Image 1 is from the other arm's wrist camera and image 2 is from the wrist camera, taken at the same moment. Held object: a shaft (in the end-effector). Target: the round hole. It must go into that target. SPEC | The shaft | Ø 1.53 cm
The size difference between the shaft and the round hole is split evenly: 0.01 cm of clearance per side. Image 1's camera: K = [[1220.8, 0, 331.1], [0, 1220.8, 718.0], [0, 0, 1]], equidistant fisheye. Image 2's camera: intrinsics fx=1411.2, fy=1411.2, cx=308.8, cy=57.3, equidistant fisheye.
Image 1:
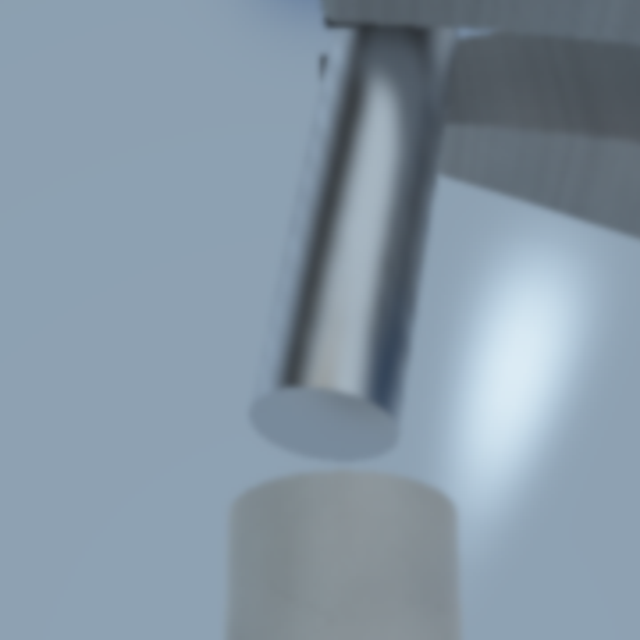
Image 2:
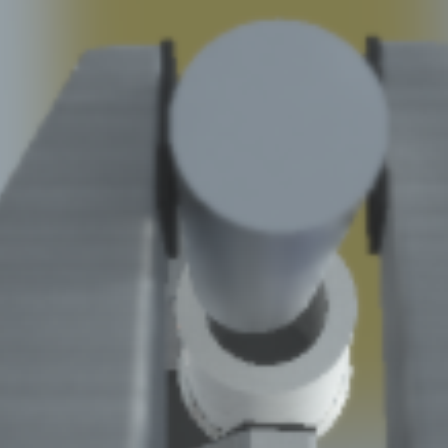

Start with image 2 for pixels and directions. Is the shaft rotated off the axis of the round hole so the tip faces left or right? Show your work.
Tip at (253,269)
50 mm back along its center line: (268,186)
If it were straight, that would be at (253,101)
The difference has a component of 16.5 px right
At about 11.7 px/mm, that's 16.5 / 11.7 = 1.4 mm
Its tail end leans asin(1.4 / 50) = 2° that way, so its tip points left
Answer: left
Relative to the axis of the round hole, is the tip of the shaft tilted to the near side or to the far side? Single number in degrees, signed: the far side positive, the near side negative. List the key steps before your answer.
If it were straight, the shaft would be seen about 17° from end-on
It's seen about 8° from end-on
Its tail end leans 17 - 8 = 9° to the near side, so its tip points to the far side
Answer: 9
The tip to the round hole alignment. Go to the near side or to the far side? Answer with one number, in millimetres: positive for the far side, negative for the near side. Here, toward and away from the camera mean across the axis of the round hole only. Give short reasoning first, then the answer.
Image 2: tip at (253,269), round hole at (266,305)
Image 1: tip at (323,426), round hole at (342,518)
Let g be the gap along the axis, d the offset away from image 2's camera, and s the offset to the right in image 2
s ≈ -1.5 mm
In image 2 it looks 4.3 mm out along the axis: 0.26 g + 0.96 d + 0.02 s = 4.3
In image 1 it looks 9.4 mm out along the axis: 0.92 g - 0.01 d - 0.39 s = 9.4
Solving: g = 9.6 mm, d = 1.9 mm
Answer: -1.9
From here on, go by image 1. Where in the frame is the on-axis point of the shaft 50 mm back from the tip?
(387,77)
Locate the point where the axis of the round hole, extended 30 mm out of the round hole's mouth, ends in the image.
(341,268)
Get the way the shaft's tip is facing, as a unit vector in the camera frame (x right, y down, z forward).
[-0.15, 0.96, -0.25]
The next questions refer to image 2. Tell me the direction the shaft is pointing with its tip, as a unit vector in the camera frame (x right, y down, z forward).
[-0.06, 0.29, 0.96]
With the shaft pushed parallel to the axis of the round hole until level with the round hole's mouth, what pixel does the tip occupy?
(254,291)
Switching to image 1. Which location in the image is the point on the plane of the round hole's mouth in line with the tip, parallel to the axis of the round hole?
(323,512)
